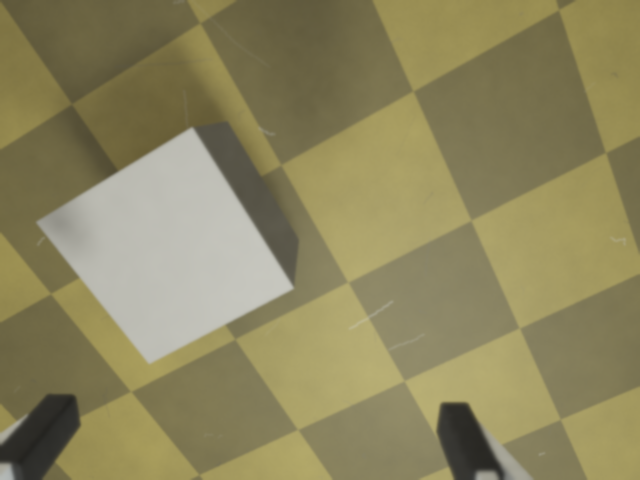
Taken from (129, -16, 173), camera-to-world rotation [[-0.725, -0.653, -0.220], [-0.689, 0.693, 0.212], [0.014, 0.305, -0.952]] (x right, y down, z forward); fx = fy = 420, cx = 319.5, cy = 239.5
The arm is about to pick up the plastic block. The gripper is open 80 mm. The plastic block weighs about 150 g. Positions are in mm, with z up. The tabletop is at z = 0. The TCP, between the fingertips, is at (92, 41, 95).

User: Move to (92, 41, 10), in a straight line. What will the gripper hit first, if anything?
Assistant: The plastic block
